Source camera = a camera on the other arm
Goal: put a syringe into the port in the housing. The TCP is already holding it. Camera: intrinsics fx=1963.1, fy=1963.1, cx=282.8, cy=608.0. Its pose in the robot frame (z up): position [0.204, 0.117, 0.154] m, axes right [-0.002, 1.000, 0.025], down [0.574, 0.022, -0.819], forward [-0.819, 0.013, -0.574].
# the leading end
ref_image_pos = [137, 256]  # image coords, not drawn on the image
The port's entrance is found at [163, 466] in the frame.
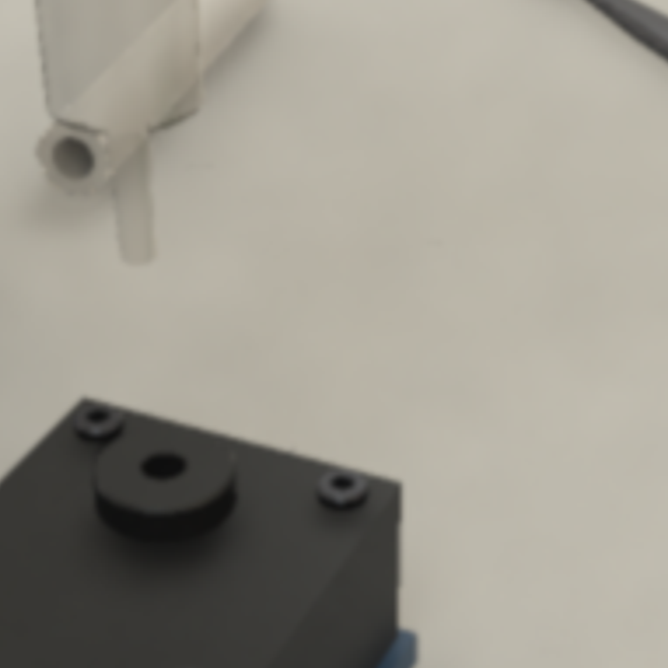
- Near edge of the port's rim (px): [164, 480]
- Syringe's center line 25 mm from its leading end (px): [120, 39]
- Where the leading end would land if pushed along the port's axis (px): [153, 468]
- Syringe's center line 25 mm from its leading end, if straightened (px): [121, 39]
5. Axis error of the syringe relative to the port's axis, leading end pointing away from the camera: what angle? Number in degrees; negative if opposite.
-1
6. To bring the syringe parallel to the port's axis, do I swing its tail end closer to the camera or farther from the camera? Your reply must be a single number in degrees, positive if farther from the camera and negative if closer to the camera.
-1
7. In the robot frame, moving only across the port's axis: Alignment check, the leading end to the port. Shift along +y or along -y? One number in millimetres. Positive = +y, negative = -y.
1.2
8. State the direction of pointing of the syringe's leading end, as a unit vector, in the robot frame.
[-0.08, 0.05, -1.00]
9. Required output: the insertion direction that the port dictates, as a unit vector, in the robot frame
[-0.09, 0.04, -1.00]
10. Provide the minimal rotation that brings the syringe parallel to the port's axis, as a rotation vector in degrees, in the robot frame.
[0, 1, 0]
